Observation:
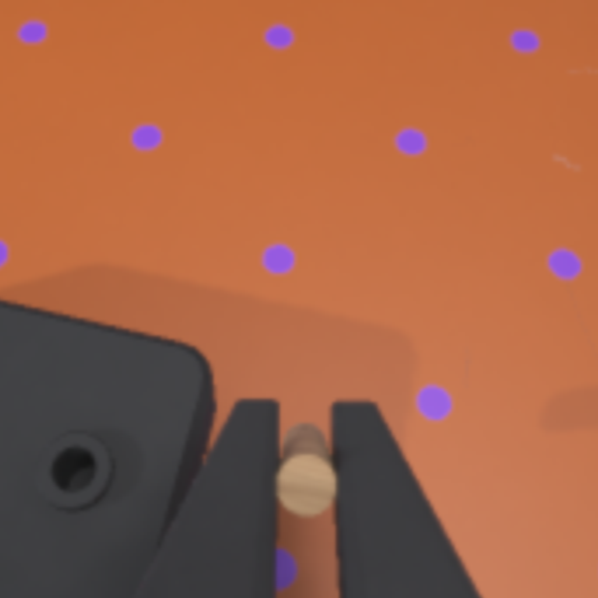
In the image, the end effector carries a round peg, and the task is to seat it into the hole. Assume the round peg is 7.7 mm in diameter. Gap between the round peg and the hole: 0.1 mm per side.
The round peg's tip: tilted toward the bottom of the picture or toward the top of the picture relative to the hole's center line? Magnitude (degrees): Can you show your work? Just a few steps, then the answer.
Tip at (304, 445)
30 mm back along its center line: (305, 472)
If it were straight, that would be at (316, 394)
The difference has a component of 74.7 px toward the bottom of the picture
At about 7.04 px/mm, that's 74.7 / 7.04 = 10.6 mm
Its top leans asin(10.6 / 30) = 21° that way, so its tip points toward the top of the picture
So: 21° up
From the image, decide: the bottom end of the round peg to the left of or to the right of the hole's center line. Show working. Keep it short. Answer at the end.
Tip at (304, 445), hole at (73, 469)
Gap along the axis ≈ 1.5 mm
Pushed straight in, it lands at (304, 447)
Its miss has a component of 229.6 px right
Scale that way ≈ 5.71 px/mm
Offset = 229.6 / 5.71 = 40.2 mm
So: Right
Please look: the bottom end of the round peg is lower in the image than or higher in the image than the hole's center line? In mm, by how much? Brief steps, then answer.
Tip at (304, 445), hole at (73, 469)
Gap along the axis ≈ 1.5 mm
Pushed straight in, it lands at (304, 447)
Its miss has a component of 22.5 px toward the top of the picture
Scale that way ≈ 5.81 px/mm
Offset = 22.5 / 5.81 = 3.9 mm
So: 3.9 mm higher
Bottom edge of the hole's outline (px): (71, 492)
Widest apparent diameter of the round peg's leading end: 45 px
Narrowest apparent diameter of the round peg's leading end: 43 px
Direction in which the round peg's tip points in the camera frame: [0.05, 0.15, 0.99]
